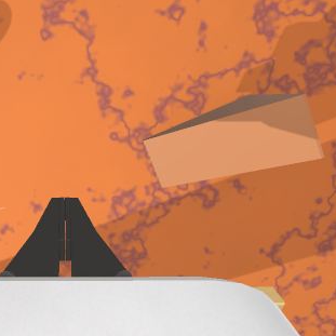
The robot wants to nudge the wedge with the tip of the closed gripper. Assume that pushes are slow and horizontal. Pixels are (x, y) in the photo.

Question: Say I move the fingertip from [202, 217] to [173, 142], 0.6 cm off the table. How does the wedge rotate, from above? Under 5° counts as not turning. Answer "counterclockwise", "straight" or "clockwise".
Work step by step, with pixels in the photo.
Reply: In the photo, it goes mostly up.
The center of mass is at [232, 138]. Projected to the push's height, it's at [223, 136].
The push's line passes left of the center of mass.
Pushing up, left of the center of mass, turns it clockwise.
Answer: clockwise
